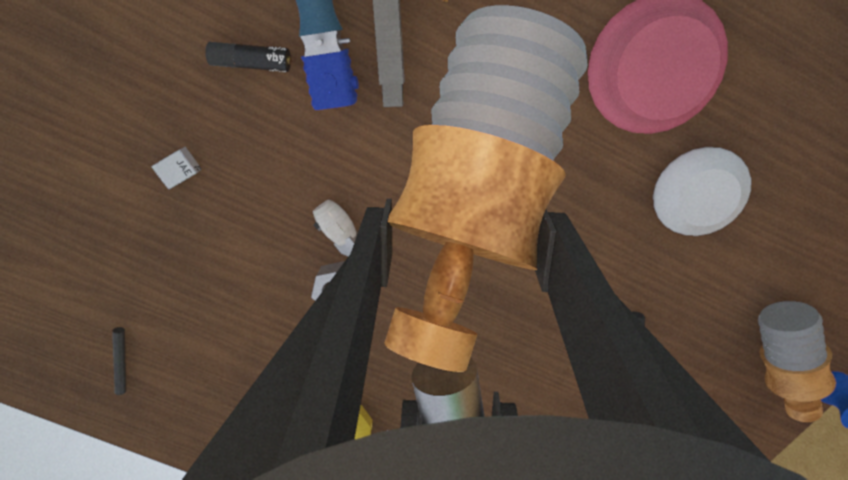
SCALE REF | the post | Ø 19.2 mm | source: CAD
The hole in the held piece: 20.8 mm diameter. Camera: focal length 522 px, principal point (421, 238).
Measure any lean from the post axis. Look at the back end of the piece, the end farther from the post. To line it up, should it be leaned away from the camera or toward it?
Toward it
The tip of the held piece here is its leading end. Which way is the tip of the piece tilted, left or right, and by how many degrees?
Left, 29.0 degrees
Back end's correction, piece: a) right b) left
b
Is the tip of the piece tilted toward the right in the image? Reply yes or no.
no
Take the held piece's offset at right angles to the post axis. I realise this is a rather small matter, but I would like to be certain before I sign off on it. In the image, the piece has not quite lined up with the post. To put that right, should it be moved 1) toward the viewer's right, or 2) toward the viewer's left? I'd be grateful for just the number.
1
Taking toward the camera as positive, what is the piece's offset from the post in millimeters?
4.8 mm
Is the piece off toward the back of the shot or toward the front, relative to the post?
Toward the front
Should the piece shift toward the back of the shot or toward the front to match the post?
Toward the back
